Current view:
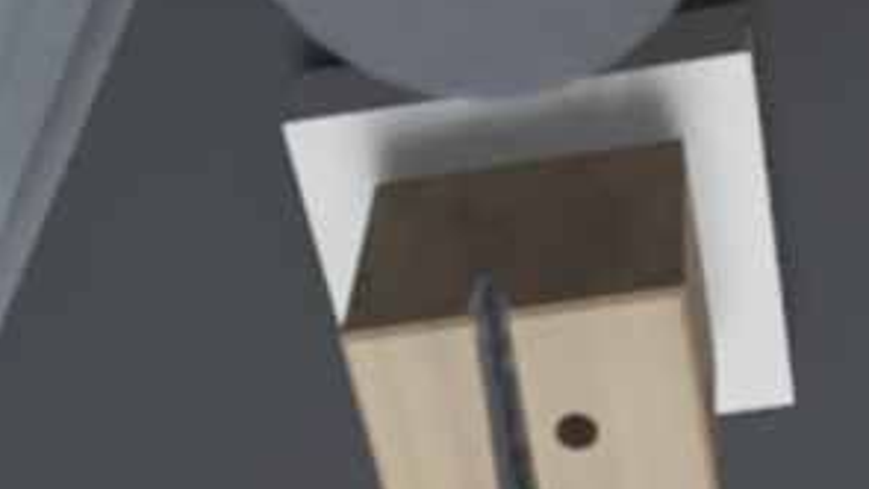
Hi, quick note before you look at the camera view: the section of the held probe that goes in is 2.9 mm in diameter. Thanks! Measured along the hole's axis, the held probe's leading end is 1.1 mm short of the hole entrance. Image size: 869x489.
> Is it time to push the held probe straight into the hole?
Not yet. Tilt the held probe's rear end 8 deg to the left, pivoting on its tip. Move the held probe 8.7 mm to the right and 13.6 mm further from the camera. Then guide it straight in.
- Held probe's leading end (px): (483, 277)
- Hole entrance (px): (576, 431)
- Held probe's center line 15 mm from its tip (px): (499, 376)
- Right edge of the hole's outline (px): (599, 434)
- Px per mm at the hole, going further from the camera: 10.4
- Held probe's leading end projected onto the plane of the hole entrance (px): (484, 270)
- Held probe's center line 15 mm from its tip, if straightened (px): (469, 378)
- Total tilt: 8 deg
